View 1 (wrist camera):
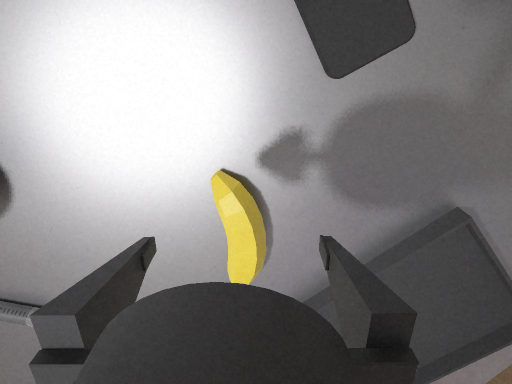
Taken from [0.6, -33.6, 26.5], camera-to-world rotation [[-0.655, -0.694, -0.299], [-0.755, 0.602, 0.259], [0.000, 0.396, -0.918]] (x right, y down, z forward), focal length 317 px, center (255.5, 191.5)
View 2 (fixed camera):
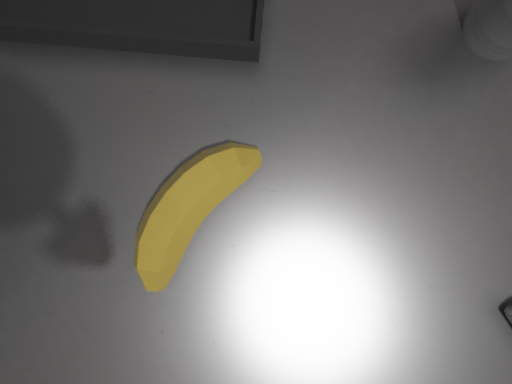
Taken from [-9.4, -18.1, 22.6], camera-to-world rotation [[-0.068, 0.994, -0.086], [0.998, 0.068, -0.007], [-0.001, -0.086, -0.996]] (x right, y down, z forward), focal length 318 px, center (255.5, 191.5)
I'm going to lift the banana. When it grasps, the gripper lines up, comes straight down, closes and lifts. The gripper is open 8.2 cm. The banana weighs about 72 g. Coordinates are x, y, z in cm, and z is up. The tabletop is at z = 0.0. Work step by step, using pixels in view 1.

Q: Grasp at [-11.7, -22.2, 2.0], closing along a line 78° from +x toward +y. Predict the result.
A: Open fingertips: [212, 271] and [289, 235]
Their height above the table: 2.0 cm
Way in: clear.
The fingers overlap it by 1.1 cm from their tips.
They meet a corner or a slope.
That's too steep for friction to hold.
Answer: It slips out of the fingers as they lift.
